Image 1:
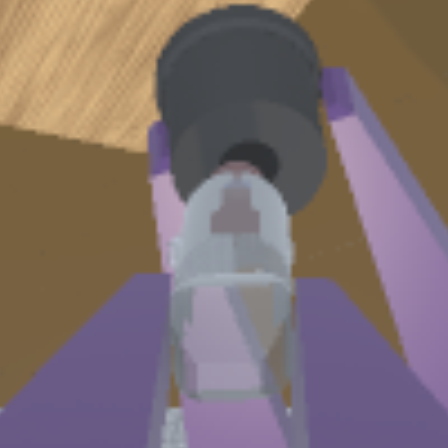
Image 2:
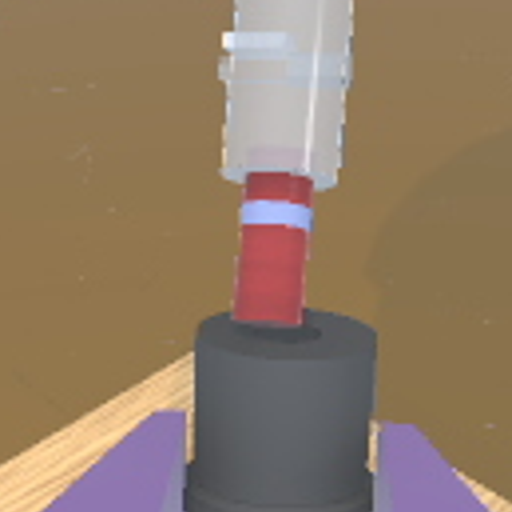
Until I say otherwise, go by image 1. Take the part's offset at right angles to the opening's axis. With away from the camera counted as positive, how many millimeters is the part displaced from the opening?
2 mm

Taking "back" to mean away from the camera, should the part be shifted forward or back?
forward

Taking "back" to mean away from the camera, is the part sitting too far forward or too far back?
too far back

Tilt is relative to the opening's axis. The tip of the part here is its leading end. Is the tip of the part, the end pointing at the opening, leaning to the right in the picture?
Yes

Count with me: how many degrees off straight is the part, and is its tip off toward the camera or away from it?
22 degrees, away from the camera.

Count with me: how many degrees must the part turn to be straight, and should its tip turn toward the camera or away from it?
22 degrees, toward the camera.

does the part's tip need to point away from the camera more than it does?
no

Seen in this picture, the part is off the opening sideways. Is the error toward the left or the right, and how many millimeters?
Toward the left, 2 mm

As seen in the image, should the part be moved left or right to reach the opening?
Right

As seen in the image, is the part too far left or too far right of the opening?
Too far left
